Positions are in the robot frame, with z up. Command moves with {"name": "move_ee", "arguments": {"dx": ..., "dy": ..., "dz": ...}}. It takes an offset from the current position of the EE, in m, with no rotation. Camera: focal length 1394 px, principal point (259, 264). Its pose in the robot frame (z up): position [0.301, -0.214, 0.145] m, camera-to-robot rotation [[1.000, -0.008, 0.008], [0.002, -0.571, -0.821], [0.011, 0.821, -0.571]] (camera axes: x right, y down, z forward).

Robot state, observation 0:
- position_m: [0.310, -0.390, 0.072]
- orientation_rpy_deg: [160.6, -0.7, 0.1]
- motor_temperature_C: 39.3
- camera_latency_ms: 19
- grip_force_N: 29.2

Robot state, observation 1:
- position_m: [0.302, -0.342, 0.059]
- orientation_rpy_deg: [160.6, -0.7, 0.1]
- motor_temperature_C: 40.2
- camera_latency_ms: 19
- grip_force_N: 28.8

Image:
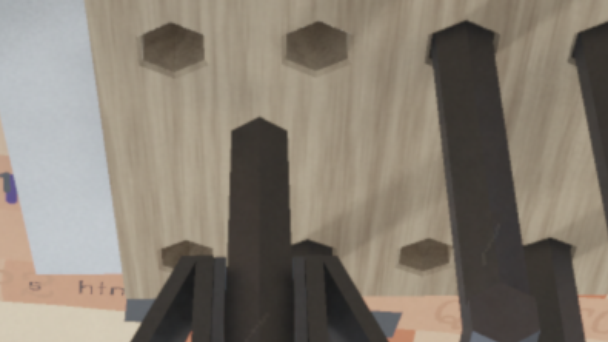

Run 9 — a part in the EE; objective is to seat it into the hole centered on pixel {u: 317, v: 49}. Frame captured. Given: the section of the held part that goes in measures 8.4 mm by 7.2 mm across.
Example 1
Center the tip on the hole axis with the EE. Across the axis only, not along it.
{"name": "move_ee", "arguments": {"dx": 0.007, "dy": 0.008, "dz": 0.000}}

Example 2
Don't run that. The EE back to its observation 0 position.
{"name": "move_ee", "arguments": {"dx": 0.008, "dy": -0.048, "dz": 0.013}}
